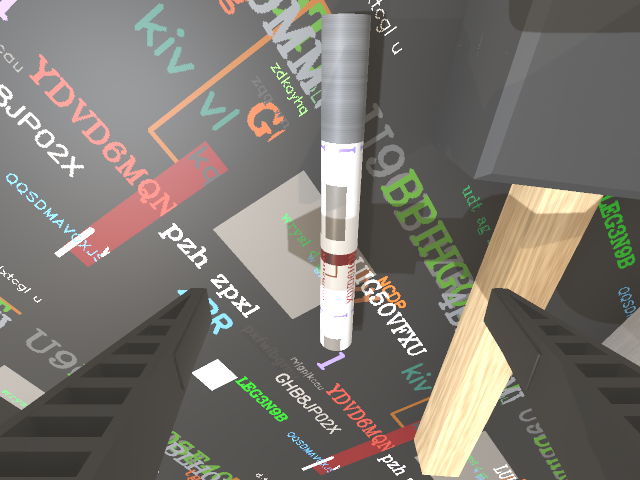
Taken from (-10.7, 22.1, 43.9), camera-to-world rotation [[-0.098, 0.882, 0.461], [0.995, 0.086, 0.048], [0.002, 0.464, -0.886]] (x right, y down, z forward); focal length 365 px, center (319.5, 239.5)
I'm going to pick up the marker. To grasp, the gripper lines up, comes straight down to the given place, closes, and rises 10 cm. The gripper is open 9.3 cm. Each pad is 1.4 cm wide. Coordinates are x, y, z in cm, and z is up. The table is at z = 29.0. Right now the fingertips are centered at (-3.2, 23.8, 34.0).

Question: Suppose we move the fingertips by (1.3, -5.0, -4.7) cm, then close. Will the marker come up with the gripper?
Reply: No
